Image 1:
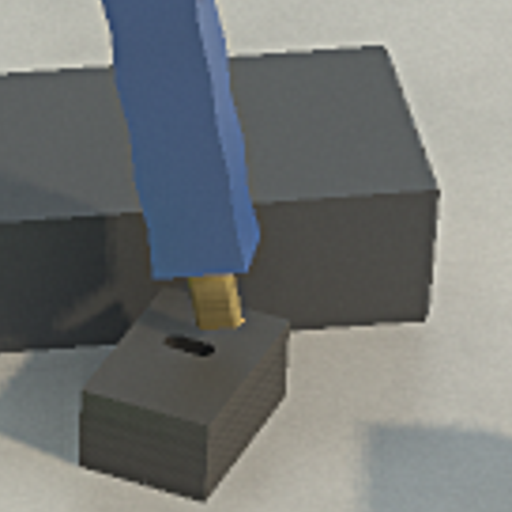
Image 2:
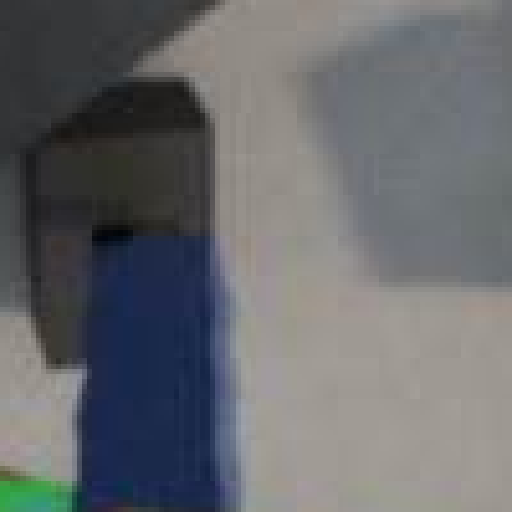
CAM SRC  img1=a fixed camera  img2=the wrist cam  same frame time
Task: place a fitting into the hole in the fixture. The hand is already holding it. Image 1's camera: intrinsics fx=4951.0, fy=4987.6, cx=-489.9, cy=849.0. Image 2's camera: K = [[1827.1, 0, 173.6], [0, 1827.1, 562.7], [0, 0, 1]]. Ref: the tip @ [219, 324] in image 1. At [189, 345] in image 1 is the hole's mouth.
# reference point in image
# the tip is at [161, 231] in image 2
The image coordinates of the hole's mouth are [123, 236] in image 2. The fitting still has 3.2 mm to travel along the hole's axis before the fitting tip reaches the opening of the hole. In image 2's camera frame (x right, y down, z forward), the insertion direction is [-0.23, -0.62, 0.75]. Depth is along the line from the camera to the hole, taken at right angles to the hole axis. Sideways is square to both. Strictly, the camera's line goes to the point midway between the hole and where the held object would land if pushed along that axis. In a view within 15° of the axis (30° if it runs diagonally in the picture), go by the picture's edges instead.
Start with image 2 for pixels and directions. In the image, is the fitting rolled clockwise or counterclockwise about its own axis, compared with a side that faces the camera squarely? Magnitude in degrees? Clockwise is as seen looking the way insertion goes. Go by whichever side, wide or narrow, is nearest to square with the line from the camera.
Counterclockwise, 14°
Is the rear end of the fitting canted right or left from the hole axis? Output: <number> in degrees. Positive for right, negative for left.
-12
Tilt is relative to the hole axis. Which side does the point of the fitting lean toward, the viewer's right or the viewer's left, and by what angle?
The viewer's right, 12°
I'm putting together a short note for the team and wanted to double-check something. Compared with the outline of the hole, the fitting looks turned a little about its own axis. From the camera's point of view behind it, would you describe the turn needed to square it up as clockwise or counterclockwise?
Clockwise
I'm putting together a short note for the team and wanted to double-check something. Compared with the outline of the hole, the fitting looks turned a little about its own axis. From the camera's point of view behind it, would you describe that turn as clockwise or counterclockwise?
Counterclockwise
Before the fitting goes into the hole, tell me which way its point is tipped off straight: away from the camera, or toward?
Away
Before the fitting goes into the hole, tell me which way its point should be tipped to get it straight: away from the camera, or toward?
Toward
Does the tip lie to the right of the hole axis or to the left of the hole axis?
Right
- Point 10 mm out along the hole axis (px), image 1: [192, 282]
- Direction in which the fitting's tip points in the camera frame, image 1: [0.24, 0.81, 0.54]
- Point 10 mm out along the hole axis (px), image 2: [143, 284]
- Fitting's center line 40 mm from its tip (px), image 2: [159, 460]
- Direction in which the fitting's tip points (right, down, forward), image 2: [0.00, -0.63, 0.78]
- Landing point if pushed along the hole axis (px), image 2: [155, 216]
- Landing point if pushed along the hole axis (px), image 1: [218, 344]
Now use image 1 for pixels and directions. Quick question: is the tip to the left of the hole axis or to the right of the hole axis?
Right
